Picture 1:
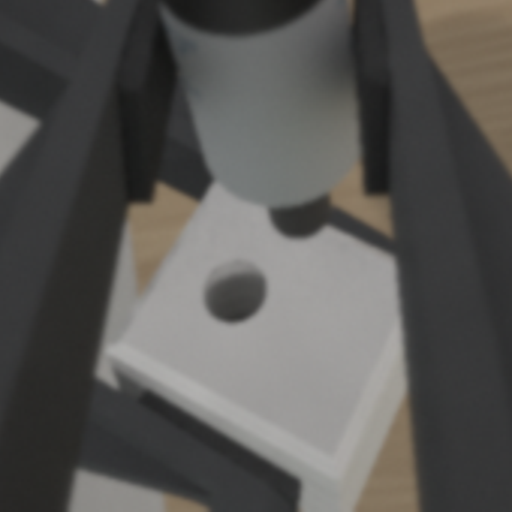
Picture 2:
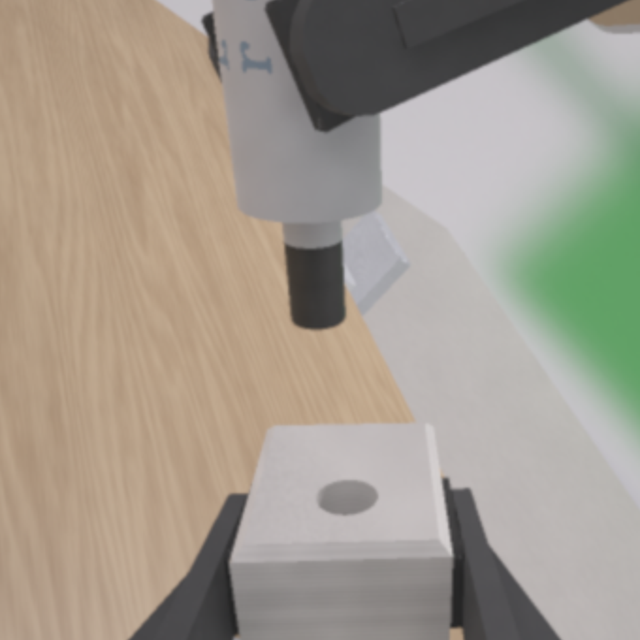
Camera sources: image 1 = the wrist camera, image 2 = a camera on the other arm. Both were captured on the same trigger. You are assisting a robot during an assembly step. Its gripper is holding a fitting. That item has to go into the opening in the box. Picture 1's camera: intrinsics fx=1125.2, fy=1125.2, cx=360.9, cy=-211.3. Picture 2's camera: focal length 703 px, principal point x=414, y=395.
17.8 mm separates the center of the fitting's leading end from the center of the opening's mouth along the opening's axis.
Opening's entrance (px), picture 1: x=234, y=290
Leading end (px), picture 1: x=300, y=211
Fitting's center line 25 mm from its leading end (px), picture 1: x=264, y=40
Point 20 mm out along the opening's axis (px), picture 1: x=215, y=190
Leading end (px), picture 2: x=318, y=318
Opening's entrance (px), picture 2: x=347, y=496
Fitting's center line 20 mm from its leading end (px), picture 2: x=304, y=120
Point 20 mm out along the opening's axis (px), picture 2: x=339, y=323
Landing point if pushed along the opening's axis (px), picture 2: x=327, y=461
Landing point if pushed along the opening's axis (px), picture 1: x=309, y=299
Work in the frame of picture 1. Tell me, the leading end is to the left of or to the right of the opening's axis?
Right
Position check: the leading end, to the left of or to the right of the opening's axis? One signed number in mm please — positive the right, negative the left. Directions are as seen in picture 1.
7.4
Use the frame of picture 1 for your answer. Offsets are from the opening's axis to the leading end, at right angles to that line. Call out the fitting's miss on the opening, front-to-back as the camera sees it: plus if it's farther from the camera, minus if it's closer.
-2.5 mm
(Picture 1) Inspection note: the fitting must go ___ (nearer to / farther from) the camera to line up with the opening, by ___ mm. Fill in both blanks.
Farther from, 2.5 mm
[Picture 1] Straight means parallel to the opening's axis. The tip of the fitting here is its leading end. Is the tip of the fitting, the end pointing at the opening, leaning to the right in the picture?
Yes
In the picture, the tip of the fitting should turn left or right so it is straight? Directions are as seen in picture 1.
left
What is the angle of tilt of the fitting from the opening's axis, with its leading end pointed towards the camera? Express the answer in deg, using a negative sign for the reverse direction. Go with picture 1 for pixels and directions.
3
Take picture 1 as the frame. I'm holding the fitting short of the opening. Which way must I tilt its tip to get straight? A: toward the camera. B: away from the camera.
B
